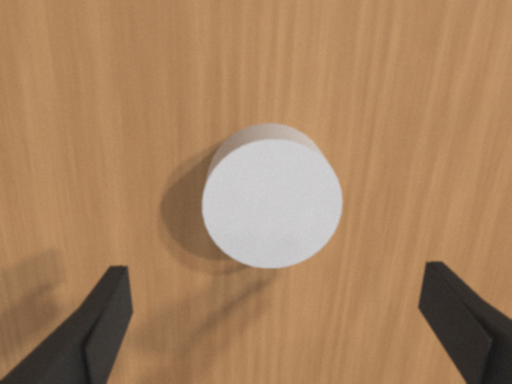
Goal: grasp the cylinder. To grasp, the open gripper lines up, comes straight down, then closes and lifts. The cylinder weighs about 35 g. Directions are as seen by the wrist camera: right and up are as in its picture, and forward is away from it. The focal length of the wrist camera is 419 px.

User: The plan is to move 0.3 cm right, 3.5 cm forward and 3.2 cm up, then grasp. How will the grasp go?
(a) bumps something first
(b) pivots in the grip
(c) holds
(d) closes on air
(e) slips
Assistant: c

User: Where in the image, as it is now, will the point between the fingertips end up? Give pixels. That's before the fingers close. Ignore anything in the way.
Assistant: [280, 175]

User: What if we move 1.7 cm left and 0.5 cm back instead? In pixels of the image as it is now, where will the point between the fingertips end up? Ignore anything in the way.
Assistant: [212, 291]

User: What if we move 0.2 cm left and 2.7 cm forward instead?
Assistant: [268, 268]
